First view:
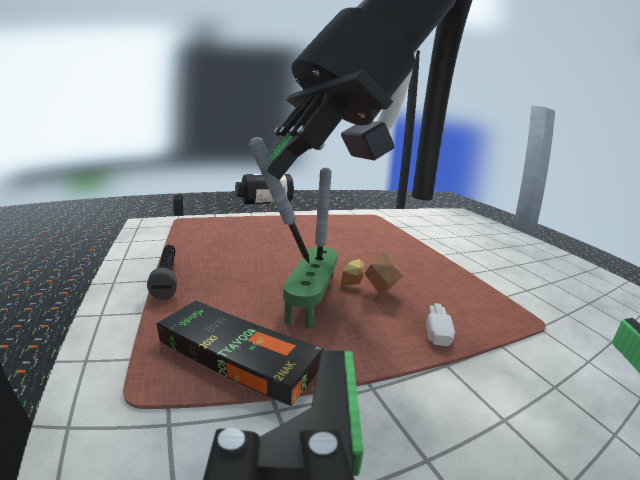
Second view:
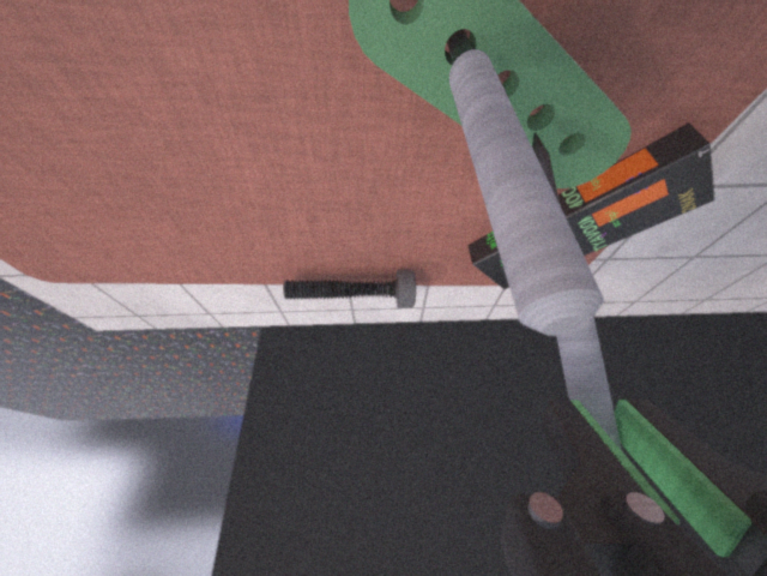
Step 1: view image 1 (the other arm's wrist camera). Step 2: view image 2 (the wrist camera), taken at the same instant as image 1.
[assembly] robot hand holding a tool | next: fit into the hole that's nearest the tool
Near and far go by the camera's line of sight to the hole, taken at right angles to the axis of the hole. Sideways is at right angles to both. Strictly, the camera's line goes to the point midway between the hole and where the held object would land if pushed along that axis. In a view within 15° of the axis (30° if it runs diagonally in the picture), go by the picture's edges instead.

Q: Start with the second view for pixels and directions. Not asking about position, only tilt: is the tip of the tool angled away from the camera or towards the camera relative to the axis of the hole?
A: Towards

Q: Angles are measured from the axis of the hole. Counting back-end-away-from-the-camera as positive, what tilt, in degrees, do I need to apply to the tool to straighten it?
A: -25 degrees

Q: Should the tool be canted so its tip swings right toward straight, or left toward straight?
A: Left

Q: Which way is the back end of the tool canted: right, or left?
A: It's canted left.
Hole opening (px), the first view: (310, 274)
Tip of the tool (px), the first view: (309, 263)
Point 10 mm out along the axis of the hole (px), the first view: (311, 261)
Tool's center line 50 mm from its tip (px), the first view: (283, 204)
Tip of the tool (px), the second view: (534, 132)
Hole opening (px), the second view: (540, 117)
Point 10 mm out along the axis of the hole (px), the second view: (552, 138)
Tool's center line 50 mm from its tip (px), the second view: (573, 319)
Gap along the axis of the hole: 0.69 cm
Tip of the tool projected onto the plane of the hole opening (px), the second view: (527, 118)
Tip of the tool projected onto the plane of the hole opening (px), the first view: (308, 272)

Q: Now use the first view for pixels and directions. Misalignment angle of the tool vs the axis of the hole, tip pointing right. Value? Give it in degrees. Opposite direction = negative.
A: 22

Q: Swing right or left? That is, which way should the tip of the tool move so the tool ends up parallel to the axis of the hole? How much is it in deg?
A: Left, 22°

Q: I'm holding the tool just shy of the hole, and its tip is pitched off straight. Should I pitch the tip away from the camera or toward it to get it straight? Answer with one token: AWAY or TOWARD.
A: TOWARD
